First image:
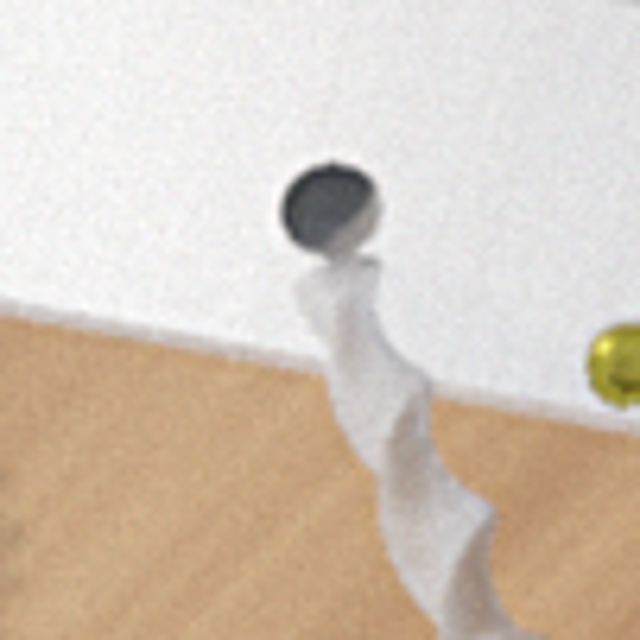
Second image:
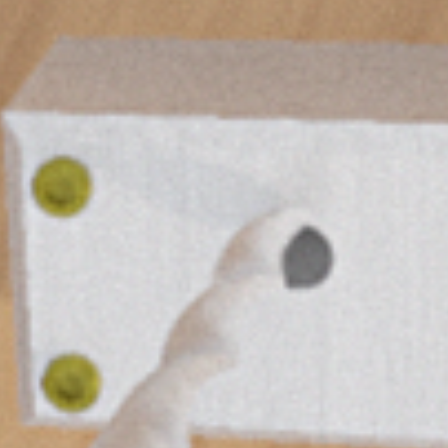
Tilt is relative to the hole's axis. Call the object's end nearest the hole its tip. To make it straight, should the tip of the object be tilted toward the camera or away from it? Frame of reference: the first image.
The tip should be tilted 2° away from the camera.
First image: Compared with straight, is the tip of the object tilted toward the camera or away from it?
The tip is tilted 2° toward the camera.
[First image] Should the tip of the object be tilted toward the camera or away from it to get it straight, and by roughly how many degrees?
Away from the camera, 2°
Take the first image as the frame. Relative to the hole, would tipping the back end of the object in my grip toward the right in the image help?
No
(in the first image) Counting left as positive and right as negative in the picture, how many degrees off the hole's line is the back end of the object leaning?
-5°
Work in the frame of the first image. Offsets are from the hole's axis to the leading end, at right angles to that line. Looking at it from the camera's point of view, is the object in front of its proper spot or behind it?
behind
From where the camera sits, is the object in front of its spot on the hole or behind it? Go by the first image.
behind
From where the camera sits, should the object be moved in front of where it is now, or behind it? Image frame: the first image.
in front
